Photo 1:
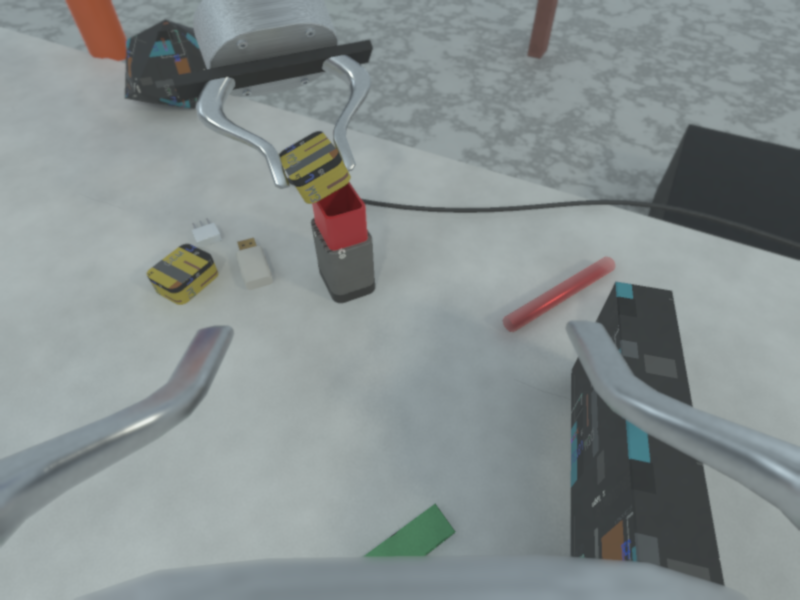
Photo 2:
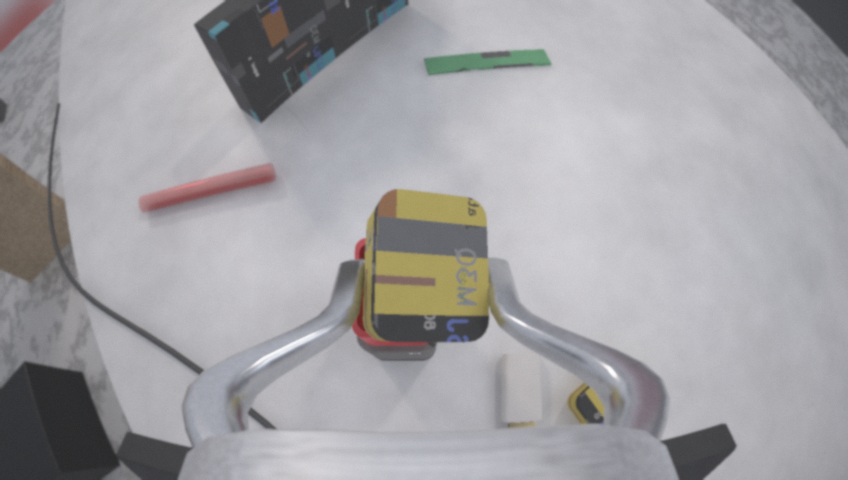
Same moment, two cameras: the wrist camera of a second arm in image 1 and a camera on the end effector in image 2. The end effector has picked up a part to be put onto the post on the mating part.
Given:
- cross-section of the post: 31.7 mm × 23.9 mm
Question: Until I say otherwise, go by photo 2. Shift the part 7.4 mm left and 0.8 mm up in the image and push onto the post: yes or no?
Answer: No. Tilt the part's rear end 18 degrees left and 7 degrees up in the image, pivoting on its bottom. Then make that move, and guide it straight on.
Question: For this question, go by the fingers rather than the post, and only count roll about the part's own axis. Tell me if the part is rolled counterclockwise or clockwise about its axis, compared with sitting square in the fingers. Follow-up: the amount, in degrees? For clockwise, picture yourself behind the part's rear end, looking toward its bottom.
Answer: 1 degree clockwise
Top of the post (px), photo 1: (337, 198)
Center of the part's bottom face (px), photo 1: (321, 178)
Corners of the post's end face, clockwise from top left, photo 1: (308, 188), (347, 177), (367, 208), (326, 220)
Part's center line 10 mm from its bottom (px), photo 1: (312, 163)
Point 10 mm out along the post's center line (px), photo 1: (335, 183)
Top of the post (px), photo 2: (391, 285)
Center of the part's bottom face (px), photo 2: (415, 275)
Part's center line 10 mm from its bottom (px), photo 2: (426, 269)
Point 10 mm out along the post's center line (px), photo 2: (388, 276)
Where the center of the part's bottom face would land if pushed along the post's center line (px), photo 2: (416, 288)
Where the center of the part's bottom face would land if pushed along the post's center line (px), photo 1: (324, 200)
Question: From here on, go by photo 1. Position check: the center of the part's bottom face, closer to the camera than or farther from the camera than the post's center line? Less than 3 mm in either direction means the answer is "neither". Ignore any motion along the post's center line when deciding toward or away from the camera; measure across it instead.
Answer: neither
